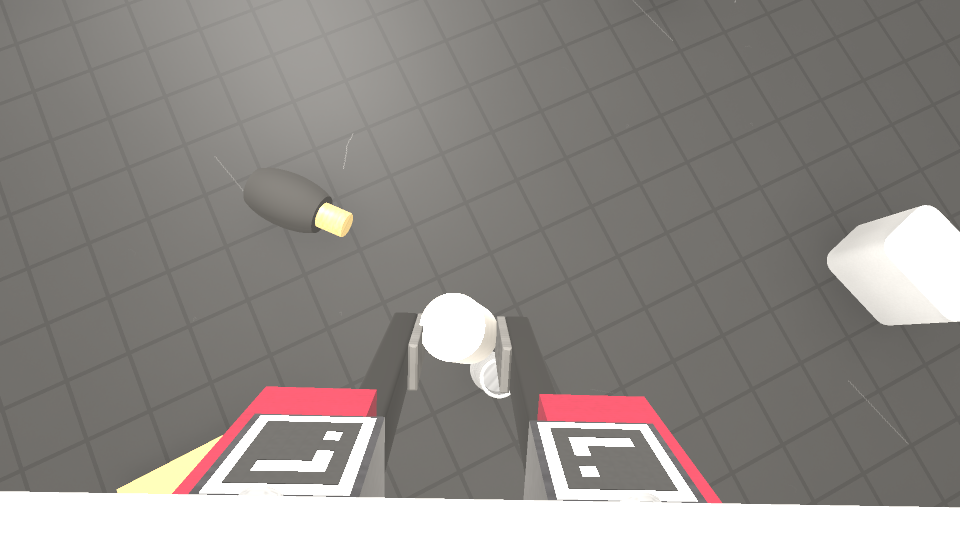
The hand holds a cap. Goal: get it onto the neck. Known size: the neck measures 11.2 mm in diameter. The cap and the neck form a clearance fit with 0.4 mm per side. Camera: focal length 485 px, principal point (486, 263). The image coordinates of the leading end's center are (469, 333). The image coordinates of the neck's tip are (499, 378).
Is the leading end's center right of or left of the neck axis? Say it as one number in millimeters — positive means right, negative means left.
-9
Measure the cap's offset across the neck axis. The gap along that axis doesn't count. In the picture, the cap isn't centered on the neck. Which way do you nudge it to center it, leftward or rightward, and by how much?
Rightward, 9 mm
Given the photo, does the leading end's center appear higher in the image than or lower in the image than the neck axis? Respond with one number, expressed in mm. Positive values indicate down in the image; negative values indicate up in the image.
-12
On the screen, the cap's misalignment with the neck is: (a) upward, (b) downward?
(a) upward
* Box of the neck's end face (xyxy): [479, 358, 518, 398]
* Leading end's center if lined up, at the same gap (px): (502, 380)
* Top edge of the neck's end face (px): (499, 358)
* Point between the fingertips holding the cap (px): (460, 334)
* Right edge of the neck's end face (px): (518, 378)
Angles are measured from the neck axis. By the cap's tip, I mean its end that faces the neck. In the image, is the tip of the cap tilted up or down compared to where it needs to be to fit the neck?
down
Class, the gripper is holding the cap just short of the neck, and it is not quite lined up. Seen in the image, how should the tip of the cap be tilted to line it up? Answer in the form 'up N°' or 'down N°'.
up 4°
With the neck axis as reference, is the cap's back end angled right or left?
Left
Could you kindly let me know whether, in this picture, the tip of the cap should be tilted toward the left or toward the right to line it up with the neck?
The tip should be tilted toward the left.
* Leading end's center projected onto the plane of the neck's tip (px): (468, 334)
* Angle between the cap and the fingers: 30 degrees
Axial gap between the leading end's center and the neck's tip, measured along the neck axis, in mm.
Hard to tell when looking along the axis: about 0 to 14 mm. A side view would help.
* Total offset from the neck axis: 15 mm
